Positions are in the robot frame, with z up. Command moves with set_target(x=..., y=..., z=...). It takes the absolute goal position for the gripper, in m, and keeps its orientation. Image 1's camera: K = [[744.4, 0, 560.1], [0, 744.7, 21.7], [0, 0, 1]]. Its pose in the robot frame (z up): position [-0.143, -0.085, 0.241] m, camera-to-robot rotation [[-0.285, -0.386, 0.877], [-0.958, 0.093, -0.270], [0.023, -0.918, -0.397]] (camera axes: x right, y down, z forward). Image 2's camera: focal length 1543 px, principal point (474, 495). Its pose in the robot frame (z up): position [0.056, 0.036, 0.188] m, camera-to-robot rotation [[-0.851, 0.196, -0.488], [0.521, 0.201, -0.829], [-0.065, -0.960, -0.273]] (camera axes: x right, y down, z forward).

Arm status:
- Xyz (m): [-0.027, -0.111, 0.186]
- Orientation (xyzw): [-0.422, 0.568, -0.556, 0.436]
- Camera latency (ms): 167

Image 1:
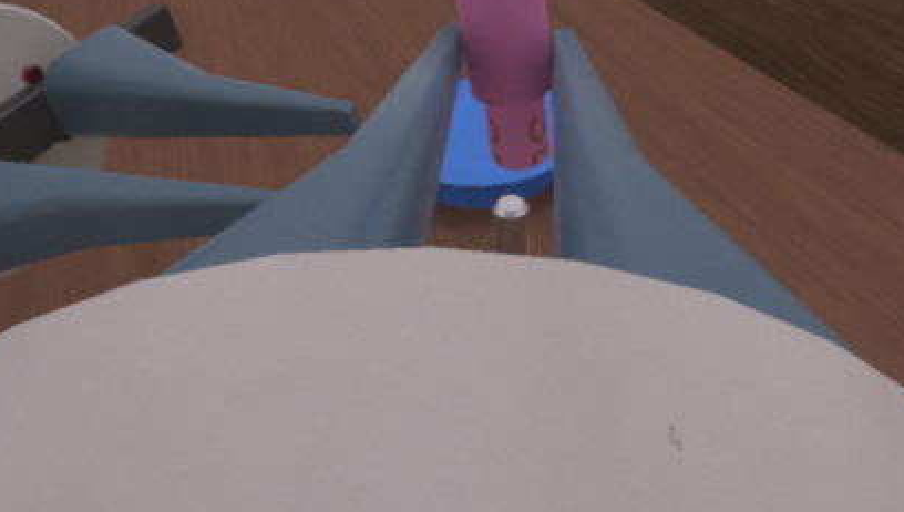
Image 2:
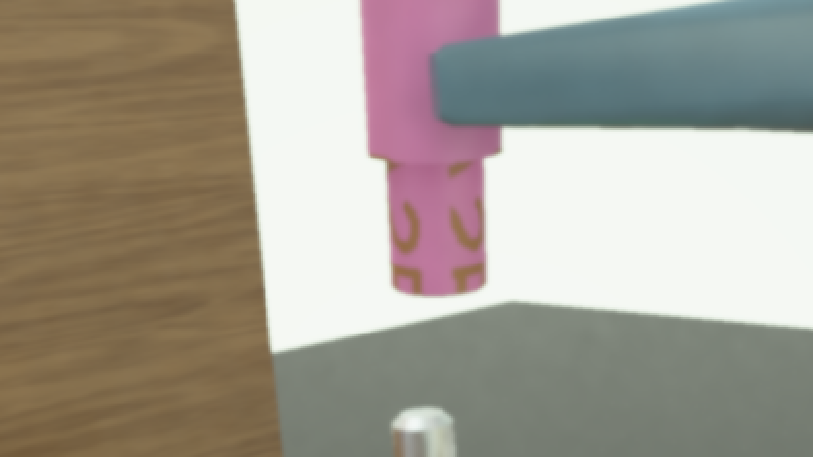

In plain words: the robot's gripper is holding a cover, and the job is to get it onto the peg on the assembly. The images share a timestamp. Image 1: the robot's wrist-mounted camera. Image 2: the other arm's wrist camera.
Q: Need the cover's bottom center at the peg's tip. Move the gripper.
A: set_target(x=-0.023, y=-0.110, z=0.172)
